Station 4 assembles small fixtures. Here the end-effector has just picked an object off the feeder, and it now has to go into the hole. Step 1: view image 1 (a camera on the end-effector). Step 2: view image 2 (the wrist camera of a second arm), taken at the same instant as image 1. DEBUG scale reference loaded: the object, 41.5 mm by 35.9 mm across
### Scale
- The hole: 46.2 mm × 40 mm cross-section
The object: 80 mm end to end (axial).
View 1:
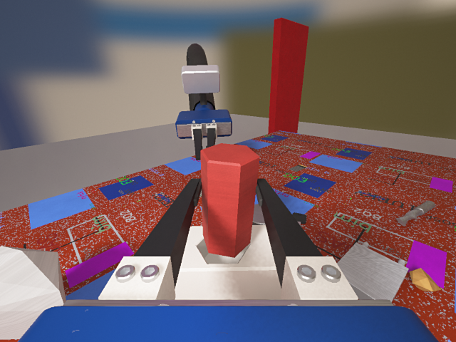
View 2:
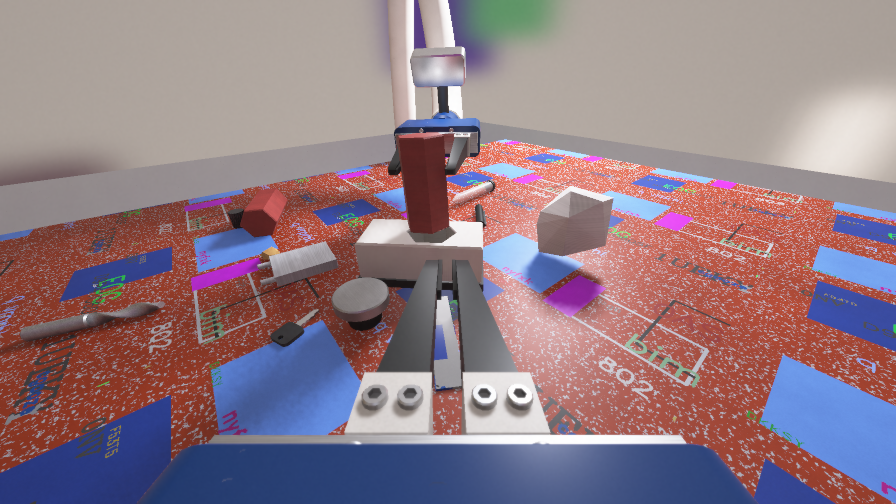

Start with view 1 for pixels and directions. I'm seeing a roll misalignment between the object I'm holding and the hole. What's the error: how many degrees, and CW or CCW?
11.4° CW

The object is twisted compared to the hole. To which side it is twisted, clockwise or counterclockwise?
Clockwise

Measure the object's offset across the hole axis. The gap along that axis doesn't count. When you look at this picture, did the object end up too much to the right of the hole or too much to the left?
right

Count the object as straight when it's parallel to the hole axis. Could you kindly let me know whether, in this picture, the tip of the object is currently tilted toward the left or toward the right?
The tip is tilted toward the left.

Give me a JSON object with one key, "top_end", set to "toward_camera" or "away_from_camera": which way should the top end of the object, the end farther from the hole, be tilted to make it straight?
{"top_end": "away_from_camera"}
